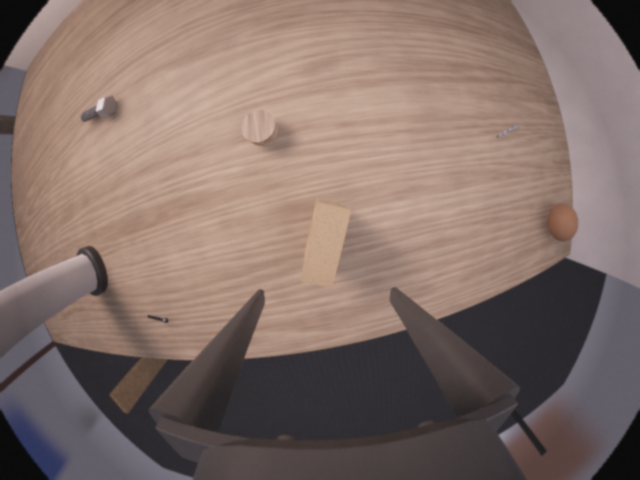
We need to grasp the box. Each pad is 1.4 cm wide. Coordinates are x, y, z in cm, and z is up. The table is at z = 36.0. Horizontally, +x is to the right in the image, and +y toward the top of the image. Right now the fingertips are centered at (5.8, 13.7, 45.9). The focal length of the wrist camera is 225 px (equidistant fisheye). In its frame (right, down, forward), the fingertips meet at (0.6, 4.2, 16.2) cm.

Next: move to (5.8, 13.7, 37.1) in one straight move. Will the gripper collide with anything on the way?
No.

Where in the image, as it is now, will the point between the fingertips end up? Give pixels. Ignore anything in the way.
(323, 261)

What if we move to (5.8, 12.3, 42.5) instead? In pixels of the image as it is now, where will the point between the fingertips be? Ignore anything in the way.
(325, 293)

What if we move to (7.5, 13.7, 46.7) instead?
(352, 301)

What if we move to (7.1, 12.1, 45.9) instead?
(344, 314)

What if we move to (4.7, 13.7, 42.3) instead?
(312, 279)

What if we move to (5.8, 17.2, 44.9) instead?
(328, 247)

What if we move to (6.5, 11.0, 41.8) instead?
(332, 302)

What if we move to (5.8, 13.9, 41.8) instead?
(325, 274)

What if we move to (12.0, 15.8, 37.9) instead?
(380, 243)
